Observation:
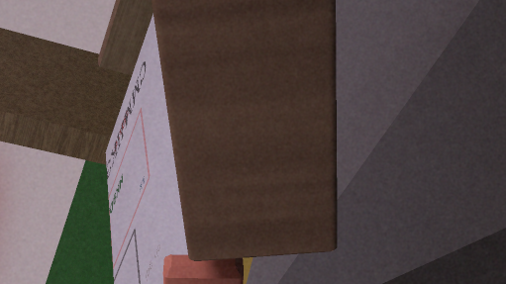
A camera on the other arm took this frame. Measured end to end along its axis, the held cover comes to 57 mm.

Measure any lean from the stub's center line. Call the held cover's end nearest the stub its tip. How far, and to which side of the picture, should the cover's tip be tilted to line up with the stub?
7° to the left

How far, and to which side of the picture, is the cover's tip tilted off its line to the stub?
7° to the right
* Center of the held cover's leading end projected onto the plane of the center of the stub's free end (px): (259, 258)
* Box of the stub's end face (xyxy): [170, 253, 236, 267]
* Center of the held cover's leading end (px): (261, 231)
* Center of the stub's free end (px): (203, 260)

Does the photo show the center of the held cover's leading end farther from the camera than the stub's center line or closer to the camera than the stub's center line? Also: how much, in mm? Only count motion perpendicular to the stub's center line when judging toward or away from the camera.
Farther, 0.5 mm
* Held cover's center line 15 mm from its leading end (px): (246, 39)

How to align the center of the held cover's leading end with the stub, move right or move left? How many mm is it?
Left, 4.3 mm

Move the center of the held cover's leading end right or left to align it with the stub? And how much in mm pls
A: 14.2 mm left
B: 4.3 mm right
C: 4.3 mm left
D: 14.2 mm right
C
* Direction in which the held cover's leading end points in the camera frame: [0.12, 0.79, 0.60]
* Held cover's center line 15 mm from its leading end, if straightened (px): (273, 49)

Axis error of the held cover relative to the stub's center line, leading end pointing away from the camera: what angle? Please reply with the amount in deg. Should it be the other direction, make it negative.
-6

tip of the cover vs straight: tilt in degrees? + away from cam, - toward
-6°
